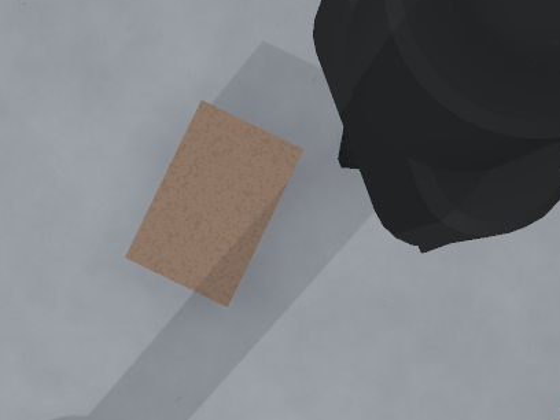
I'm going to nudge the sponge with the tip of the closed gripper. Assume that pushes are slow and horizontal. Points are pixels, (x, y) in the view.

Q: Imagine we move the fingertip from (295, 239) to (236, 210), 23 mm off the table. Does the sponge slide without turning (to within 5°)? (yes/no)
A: yes
